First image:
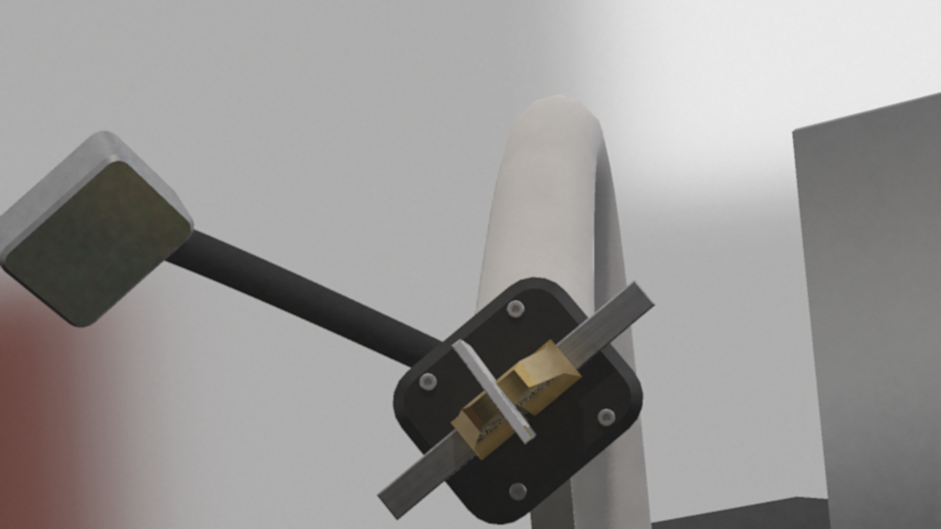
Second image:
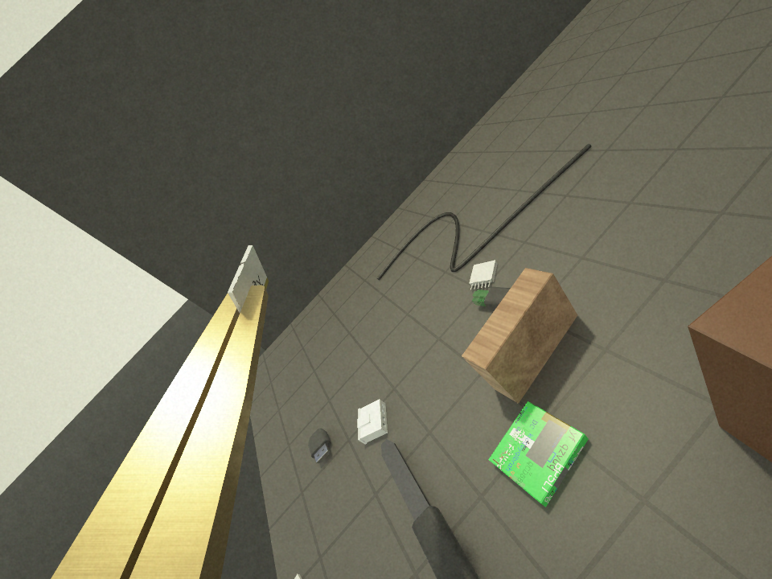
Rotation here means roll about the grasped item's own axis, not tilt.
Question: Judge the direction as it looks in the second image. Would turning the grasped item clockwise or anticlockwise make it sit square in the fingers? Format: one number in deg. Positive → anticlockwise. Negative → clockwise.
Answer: -3
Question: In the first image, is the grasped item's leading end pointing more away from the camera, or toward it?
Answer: Toward
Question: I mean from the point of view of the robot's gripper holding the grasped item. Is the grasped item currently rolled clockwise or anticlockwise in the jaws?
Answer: Anticlockwise
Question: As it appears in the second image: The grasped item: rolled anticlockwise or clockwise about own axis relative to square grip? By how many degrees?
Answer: 3° anticlockwise
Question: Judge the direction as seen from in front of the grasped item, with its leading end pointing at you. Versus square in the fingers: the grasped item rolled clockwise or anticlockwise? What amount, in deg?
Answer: 3° clockwise
